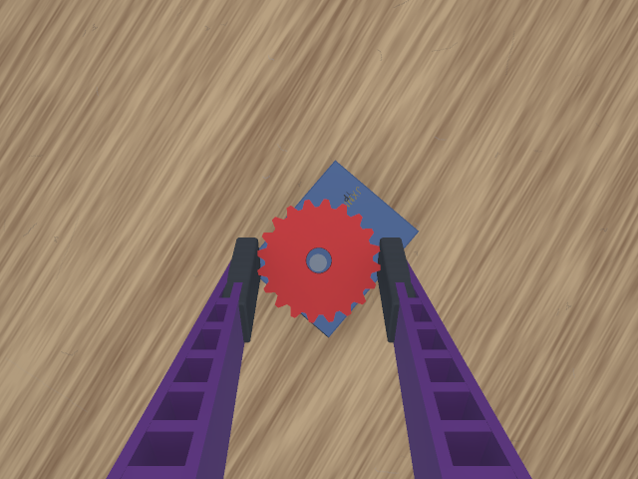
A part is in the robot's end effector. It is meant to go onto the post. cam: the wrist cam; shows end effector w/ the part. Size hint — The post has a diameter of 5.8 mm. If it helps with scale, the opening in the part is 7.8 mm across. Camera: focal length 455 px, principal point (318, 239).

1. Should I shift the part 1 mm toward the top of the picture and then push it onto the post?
Not yet. That move goes the wrong way. Move the part 1 mm toward the bottom of the picture. Then push it straight on.
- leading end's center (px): (318, 260)
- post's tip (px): (318, 262)
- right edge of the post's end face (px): (326, 262)
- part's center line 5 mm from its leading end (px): (318, 260)
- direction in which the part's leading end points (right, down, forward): [0.00, 0.04, 1.00]
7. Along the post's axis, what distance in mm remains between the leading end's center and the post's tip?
Hard to tell when looking along the axis: probably 1 to 18 mm. A look from the side would help.
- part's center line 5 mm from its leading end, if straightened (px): (318, 260)
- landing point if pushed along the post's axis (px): (318, 260)
